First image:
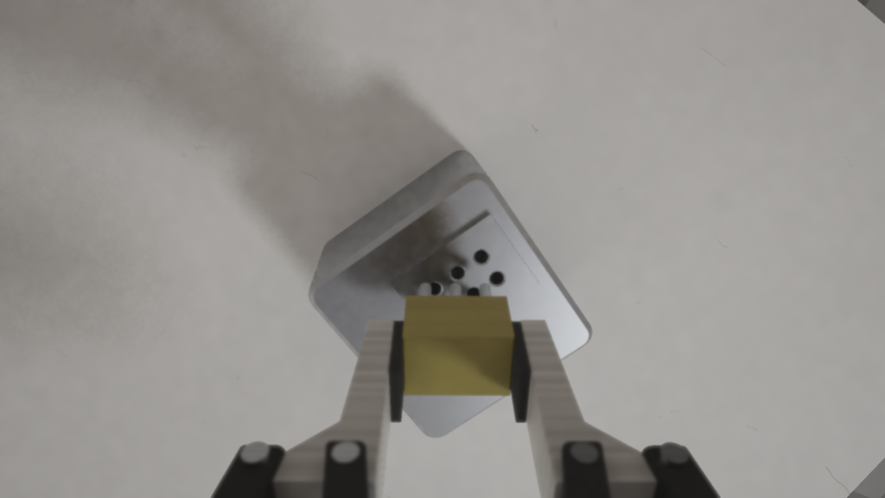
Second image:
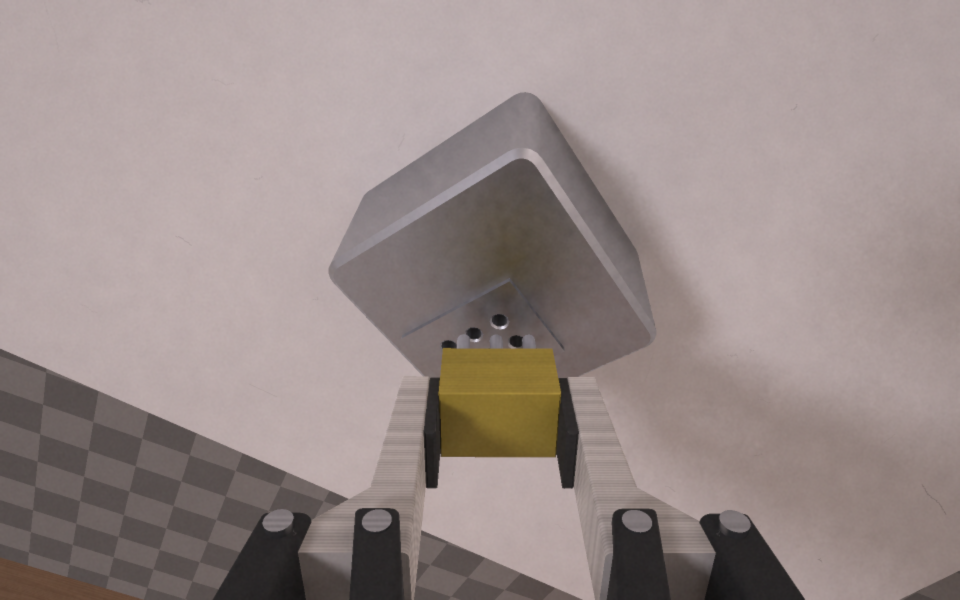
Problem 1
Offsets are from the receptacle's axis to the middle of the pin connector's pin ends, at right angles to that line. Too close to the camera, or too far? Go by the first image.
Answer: Too far.
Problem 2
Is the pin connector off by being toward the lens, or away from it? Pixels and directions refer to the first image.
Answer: Away from the lens, 1.2 mm.
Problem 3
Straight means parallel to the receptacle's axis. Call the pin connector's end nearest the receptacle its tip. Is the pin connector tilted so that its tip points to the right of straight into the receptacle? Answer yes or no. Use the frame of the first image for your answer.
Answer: yes
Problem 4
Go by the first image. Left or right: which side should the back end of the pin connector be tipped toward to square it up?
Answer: Right
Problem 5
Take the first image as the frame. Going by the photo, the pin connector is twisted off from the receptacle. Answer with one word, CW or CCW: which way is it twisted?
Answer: CW
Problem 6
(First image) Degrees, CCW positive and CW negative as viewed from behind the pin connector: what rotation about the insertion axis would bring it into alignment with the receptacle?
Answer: 35°
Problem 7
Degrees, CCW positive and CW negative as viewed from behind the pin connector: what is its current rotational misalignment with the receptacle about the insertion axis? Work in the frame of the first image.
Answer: -35°
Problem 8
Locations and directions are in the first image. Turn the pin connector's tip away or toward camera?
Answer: away
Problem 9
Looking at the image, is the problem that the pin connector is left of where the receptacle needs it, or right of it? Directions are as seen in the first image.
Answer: It's left of it.
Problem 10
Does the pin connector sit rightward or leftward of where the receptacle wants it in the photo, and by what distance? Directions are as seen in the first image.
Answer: Leftward, 4.2 mm
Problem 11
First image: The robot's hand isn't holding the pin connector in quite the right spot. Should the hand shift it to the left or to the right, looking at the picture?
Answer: It should shift it to the right.
